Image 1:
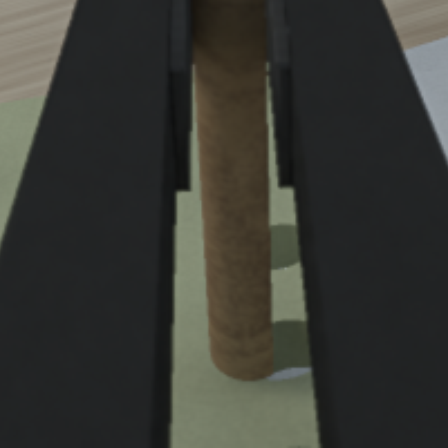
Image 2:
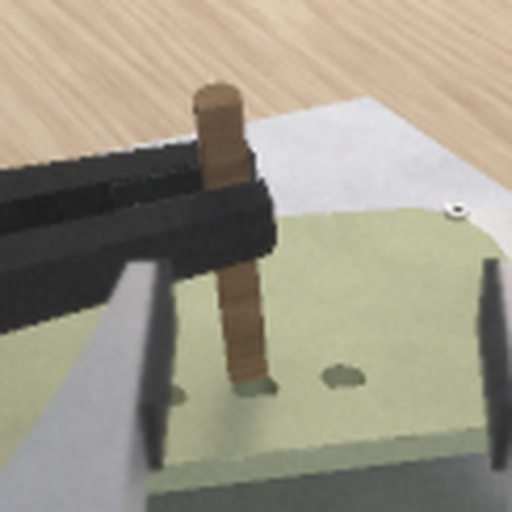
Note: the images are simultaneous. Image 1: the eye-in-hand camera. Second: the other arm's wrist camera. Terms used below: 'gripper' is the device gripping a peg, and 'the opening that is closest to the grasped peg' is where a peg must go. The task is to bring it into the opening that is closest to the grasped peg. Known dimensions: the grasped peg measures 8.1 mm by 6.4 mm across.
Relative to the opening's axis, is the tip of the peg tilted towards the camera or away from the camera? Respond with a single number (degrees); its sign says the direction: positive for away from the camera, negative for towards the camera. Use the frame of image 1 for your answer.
+12
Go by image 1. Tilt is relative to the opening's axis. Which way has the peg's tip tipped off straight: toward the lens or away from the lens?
Away from the lens, by 12°.
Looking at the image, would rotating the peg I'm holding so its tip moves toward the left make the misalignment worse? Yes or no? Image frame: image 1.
Yes
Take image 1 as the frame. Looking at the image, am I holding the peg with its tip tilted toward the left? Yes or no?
Yes
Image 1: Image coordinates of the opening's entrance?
[283, 348]
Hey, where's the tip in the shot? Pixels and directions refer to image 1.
[249, 348]
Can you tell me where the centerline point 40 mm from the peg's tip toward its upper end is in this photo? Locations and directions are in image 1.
[237, 25]
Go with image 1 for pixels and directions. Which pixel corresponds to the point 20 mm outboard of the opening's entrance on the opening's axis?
[248, 181]
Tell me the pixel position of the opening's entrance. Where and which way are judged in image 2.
[255, 387]
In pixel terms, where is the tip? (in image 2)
[248, 373]
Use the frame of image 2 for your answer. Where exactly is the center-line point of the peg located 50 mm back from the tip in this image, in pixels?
[226, 175]
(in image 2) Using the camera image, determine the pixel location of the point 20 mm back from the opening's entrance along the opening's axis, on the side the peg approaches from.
[262, 302]
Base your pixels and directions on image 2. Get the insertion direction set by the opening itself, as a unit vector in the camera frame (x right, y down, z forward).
[-0.10, 0.82, 0.57]
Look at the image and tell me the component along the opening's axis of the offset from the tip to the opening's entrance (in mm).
1.1 mm
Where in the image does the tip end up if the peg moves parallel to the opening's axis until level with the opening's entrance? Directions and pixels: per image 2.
[248, 377]
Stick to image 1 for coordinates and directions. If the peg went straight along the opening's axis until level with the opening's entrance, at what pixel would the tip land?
[251, 357]
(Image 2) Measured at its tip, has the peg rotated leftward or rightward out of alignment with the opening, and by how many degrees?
Rightward, 8°
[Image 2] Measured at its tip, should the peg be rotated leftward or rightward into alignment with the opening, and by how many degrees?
Leftward, 8°
